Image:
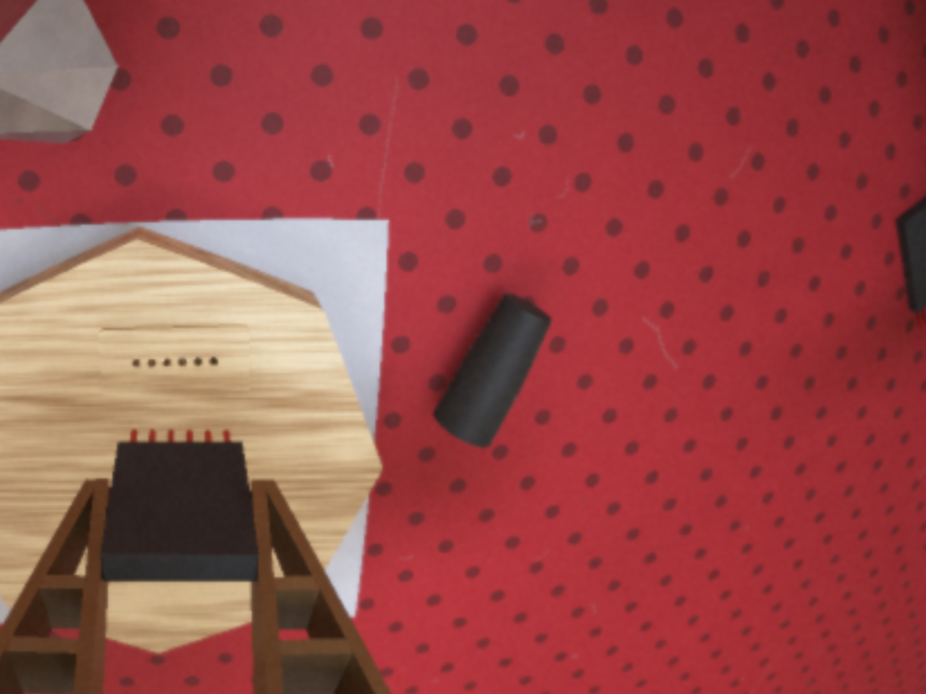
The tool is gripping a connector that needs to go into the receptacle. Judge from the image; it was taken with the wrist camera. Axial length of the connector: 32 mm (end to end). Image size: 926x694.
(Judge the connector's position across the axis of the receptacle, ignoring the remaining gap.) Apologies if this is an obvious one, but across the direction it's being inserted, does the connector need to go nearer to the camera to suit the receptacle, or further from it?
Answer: nearer
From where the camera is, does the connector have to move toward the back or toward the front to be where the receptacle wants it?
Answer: front
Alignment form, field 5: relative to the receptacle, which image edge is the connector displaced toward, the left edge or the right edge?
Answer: Right edge
